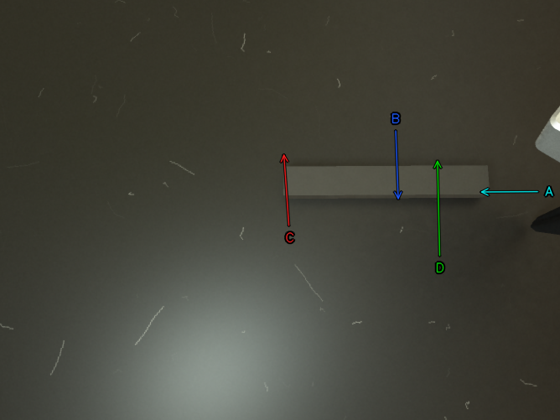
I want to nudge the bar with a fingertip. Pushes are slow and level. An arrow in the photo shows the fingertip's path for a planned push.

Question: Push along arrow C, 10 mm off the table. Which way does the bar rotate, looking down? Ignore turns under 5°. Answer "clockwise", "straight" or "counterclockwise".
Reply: clockwise
